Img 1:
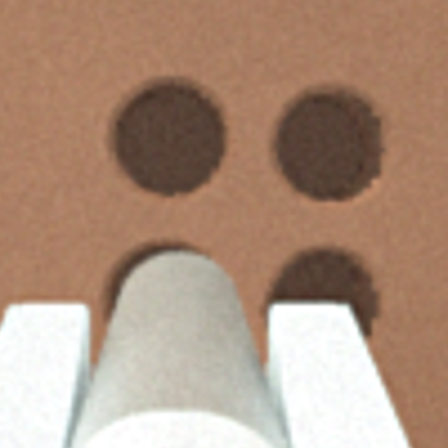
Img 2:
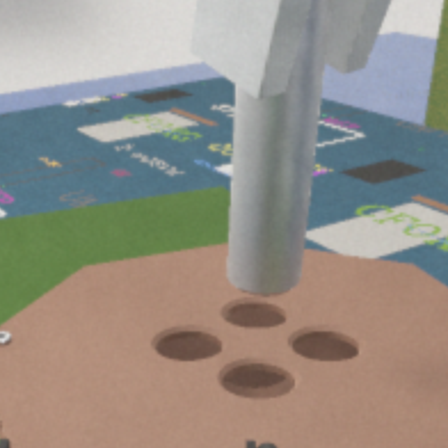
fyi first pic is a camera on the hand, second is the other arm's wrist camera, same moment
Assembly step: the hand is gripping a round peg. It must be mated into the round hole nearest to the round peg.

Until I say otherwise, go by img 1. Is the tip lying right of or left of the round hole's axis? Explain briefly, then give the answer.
Tip at (179, 311), round hole at (165, 302)
Gap along the axis ≈ 26.9 mm
Pushed straight in, it lands at (176, 293)
Its miss has a component of 12.0 px right
Scale that way ≈ 5.53 px/mm
Offset = 12.0 / 5.53 = 2.2 mm
=> Right
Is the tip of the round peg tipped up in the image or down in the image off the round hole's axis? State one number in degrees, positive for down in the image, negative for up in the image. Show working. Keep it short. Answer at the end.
Tip at (179, 311)
50 mm back along its center line: (179, 390)
If it were straight, that would be at (185, 364)
The difference has a component of 25.6 px down in the image
At about 8.79 px/mm, that's 25.6 / 8.79 = 2.9 mm
Its rear end leans asin(2.9 / 50) = 3° that way, so its tip points up in the image
=> -3
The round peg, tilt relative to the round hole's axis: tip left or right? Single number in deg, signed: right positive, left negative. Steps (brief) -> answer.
Tip at (179, 311)
50 mm back along its center line: (179, 390)
If it were straight, that would be at (185, 364)
The difference has a component of 6.6 px left
At about 8.94 px/mm, that's 6.6 / 8.94 = 0.7 mm
Its rear end leans asin(0.7 / 50) = 1° that way, so its tip points right
=> 1
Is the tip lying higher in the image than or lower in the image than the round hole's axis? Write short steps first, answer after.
Tip at (179, 311), round hole at (165, 302)
Gap along the axis ≈ 26.9 mm
Pushed straight in, it lands at (176, 293)
Its miss has a component of 8.8 px up in the image
Scale that way ≈ 5.49 px/mm
Offset = 8.8 / 5.49 = 1.6 mm
=> Higher
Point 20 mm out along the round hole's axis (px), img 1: (165, 316)
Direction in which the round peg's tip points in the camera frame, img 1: [0.00, -0.18, 0.98]
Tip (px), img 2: (263, 282)
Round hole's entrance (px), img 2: (258, 377)
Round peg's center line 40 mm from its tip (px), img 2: (276, 121)
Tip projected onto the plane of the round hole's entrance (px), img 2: (259, 372)
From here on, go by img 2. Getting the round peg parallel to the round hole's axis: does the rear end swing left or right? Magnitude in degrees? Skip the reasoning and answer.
Left, 2 degrees
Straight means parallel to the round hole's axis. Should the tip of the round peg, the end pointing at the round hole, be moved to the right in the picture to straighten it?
Yes
